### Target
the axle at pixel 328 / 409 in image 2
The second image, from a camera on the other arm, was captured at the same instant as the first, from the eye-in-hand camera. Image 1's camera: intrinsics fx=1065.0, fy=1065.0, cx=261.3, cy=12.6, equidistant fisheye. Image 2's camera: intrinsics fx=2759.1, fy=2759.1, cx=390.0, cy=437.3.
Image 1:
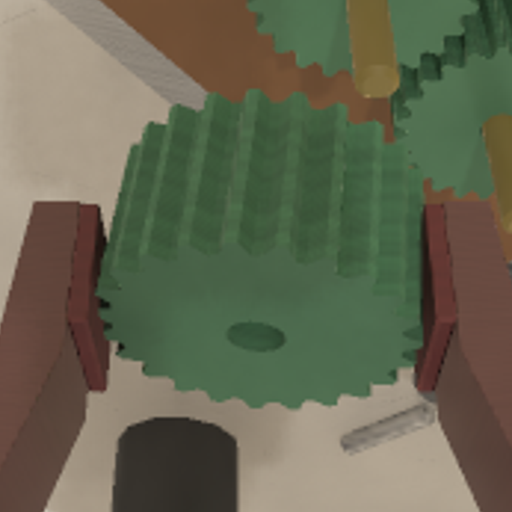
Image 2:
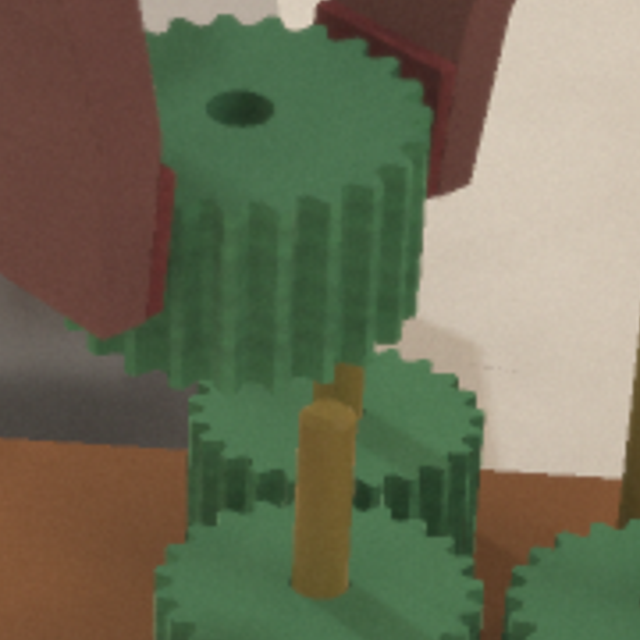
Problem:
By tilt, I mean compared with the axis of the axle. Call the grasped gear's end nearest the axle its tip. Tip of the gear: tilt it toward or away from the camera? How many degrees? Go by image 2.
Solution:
Toward, 8°
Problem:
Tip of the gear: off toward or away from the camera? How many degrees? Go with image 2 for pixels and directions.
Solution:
Away, 8°
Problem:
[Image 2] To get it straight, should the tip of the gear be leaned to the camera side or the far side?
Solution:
Lean it 8° to the camera side.
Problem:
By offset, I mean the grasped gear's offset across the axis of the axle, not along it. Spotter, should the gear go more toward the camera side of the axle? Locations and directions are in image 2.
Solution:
No
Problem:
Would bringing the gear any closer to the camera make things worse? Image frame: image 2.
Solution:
Yes
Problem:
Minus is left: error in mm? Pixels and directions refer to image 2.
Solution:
-11 mm
